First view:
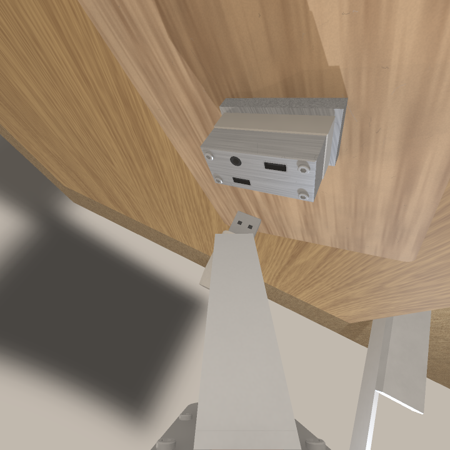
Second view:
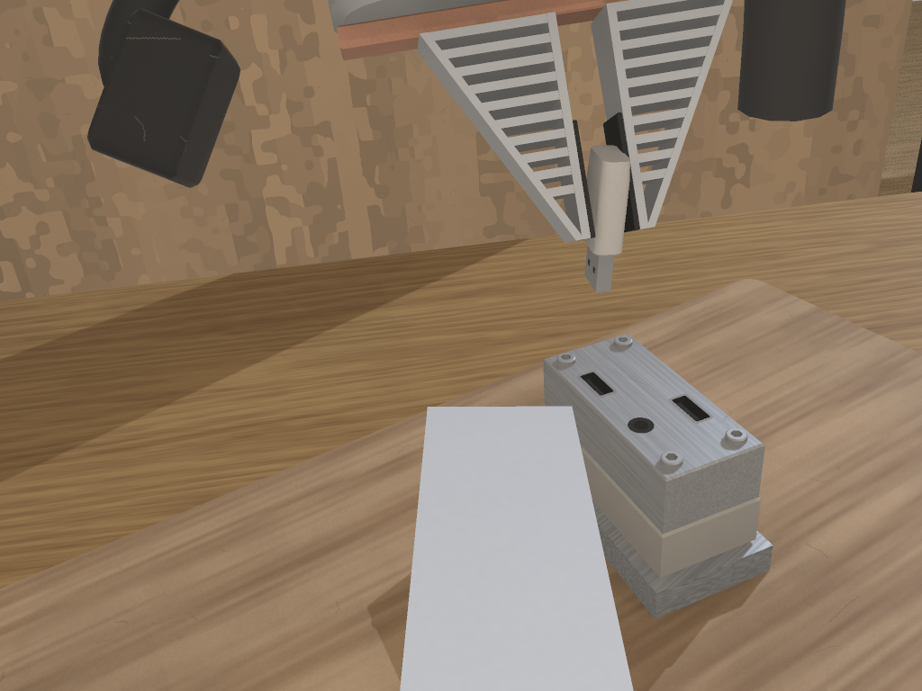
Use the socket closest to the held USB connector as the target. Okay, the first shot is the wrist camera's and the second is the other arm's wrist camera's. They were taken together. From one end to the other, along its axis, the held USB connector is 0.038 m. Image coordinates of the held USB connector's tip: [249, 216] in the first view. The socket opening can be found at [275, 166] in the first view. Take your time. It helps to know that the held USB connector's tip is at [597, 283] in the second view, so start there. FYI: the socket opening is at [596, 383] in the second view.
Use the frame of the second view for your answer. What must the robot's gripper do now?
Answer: Swing the held USB connector's rear end 5° to the left and 3° toward the viewer, pivoting on its tip. Twist it 15° anticlockwise, as seen from its rear end. Then slide it straight in.
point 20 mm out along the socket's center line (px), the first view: [261, 193]
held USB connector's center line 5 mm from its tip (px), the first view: [245, 225]
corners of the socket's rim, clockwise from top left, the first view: [263, 161], [286, 164], [286, 171], [265, 168]
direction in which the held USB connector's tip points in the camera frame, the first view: [0.42, -0.84, 0.34]
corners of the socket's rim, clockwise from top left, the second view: [579, 376], [593, 371], [614, 391], [600, 396]
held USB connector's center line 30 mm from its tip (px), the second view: [607, 183]
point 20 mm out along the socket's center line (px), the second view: [597, 327]
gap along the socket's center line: 35 mm
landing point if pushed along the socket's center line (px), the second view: [596, 383]
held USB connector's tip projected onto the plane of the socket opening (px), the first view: [274, 166]
